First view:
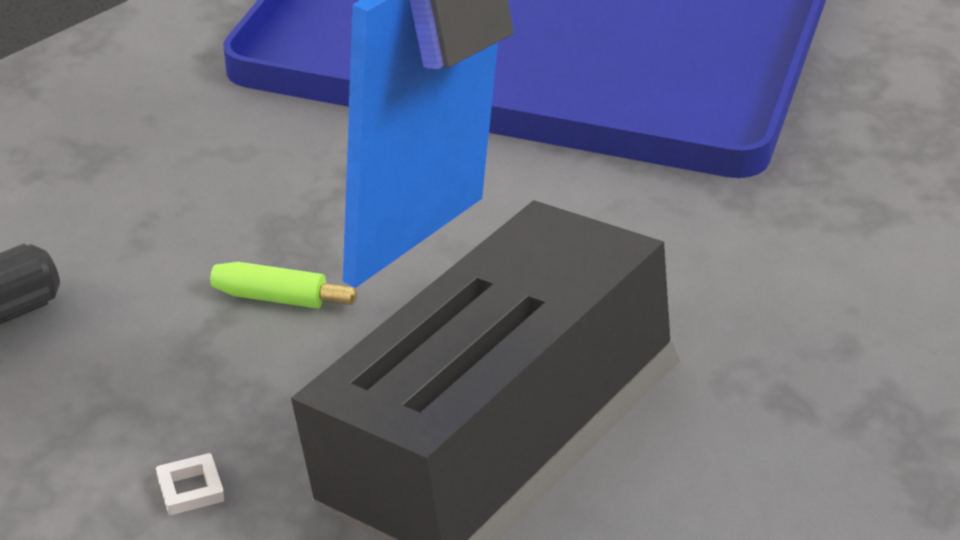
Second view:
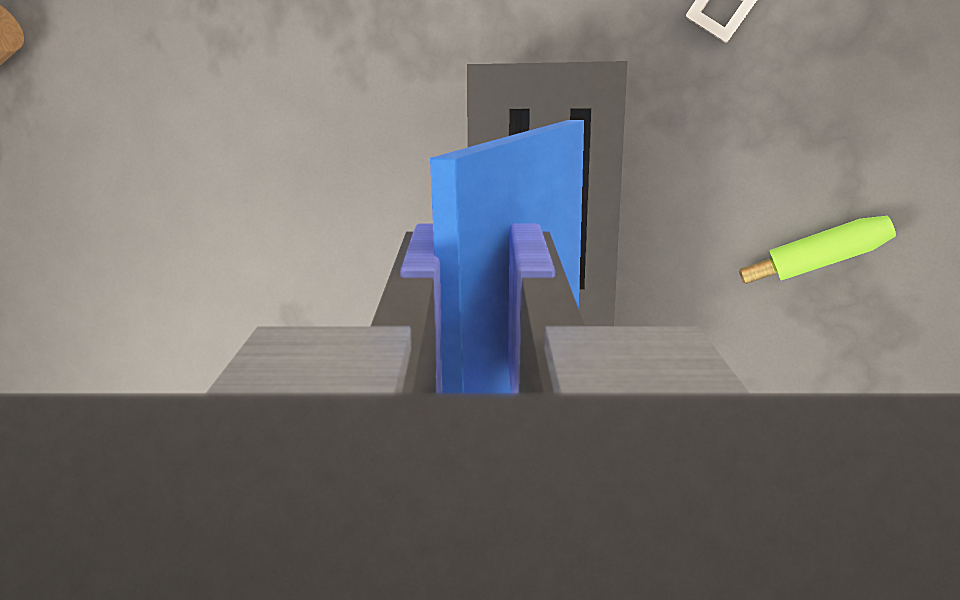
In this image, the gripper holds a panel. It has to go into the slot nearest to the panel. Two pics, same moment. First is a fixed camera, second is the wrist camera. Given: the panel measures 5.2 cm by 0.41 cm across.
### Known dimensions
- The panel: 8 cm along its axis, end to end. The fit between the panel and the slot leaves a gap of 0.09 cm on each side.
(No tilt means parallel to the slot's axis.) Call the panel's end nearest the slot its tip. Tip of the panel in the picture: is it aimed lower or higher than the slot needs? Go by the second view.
higher

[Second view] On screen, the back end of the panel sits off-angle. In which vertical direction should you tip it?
Up

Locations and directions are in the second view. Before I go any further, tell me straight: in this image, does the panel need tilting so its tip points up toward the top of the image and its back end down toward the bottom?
No

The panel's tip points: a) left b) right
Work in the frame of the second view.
b

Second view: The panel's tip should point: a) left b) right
a

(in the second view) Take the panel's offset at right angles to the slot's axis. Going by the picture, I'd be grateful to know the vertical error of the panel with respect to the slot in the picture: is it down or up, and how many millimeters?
Down, 2 mm

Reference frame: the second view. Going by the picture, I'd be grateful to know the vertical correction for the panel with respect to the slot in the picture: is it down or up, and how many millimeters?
Up, 2 mm

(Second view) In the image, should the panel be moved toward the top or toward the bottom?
Top
